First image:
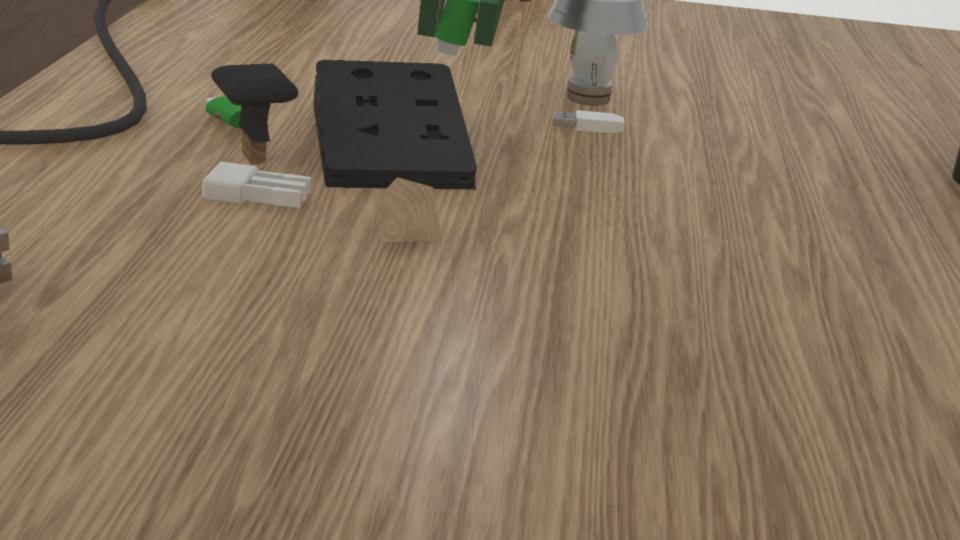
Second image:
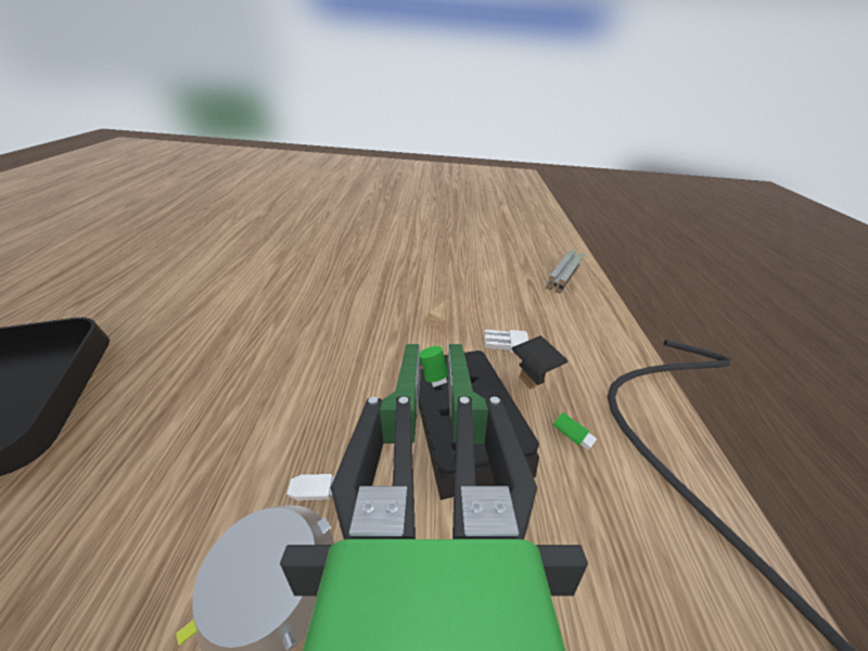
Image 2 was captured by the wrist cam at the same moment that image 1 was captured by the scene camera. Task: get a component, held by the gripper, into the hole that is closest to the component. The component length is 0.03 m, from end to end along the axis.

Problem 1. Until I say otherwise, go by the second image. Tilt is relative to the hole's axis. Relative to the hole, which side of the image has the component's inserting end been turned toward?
Right
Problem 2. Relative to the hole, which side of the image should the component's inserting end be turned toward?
Left
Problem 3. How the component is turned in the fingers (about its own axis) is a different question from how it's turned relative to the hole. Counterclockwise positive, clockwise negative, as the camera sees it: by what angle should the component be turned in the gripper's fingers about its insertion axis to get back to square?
-15°
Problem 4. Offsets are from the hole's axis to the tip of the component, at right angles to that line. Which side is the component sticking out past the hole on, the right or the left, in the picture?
left
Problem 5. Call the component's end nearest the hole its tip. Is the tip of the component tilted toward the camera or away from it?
away
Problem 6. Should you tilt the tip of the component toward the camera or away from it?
toward
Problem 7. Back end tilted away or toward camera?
toward
